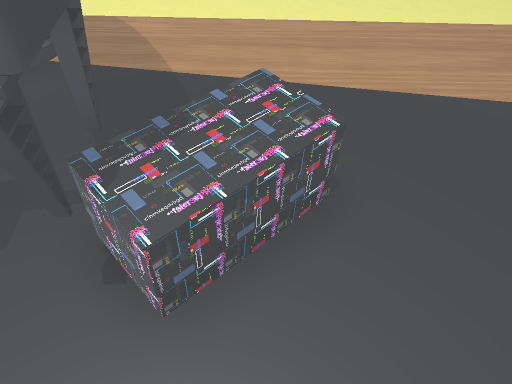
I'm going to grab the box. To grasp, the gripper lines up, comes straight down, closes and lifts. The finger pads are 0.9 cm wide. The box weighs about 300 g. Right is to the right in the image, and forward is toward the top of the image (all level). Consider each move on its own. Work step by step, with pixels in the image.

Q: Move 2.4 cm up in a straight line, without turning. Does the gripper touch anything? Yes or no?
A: Path of the gripper's tip: [80, 168] to [68, 139]
Height above the table: 7.4 cm to 9.8 cm
Nothing is in the way.
Answer: No

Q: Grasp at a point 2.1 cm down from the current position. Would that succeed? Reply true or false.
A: Open fingertips: [100, 154] and [75, 234]
Their height above the table: 5.3 cm
Way in: clear.
The fingers overlap it by 2.7 cm from their tips.
They meet a corner or a slope.
That's too steep for friction to hold.
Answer: false
